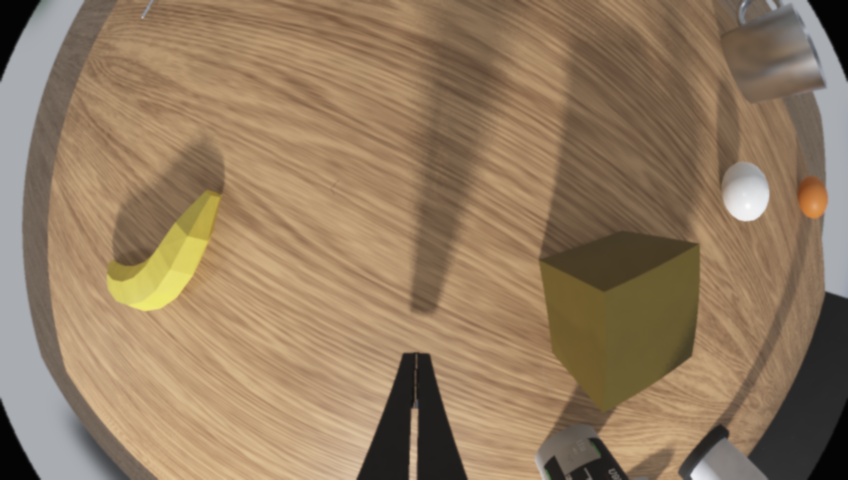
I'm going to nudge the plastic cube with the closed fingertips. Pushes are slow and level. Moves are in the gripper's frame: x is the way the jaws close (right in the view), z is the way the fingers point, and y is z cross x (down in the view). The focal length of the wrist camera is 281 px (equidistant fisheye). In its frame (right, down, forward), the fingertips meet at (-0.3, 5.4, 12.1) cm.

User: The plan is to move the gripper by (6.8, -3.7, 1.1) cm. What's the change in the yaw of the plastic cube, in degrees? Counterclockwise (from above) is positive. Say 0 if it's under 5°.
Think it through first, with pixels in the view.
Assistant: The push goes from (416, 357) to (566, 279).
In the view, it goes mostly right.
The center of mass is at (620, 309). Projected to the push's height, it's at (601, 298).
The push's line passes above the center of mass.
Pushing right, above the center of mass, turns it clockwise.
Answer: -16

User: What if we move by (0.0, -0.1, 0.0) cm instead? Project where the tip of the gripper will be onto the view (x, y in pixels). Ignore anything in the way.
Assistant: (416, 355)

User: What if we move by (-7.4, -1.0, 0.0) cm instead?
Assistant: (263, 326)
